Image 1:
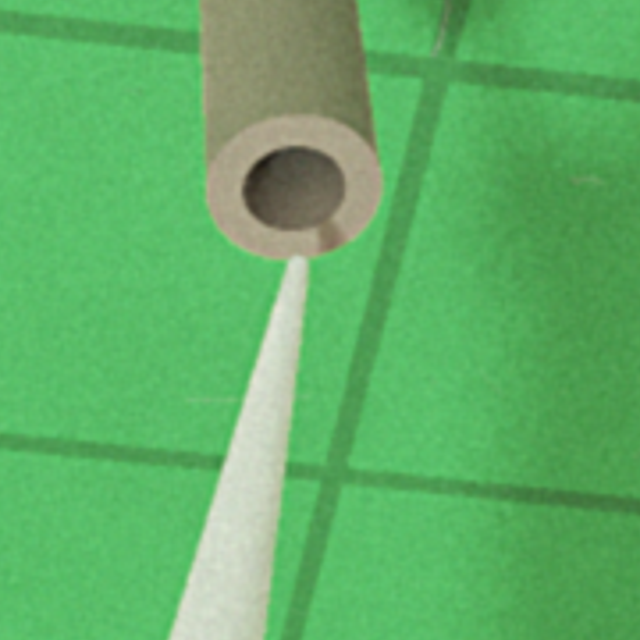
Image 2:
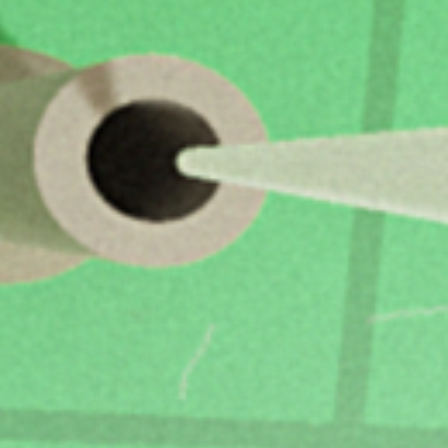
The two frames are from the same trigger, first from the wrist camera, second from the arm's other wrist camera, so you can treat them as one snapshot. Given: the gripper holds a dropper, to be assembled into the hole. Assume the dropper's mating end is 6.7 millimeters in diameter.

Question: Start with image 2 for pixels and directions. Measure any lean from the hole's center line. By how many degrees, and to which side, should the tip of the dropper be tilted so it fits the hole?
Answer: 10° to the right
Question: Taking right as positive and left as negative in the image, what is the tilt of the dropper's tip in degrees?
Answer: -10°
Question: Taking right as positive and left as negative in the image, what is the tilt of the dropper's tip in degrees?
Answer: -10°
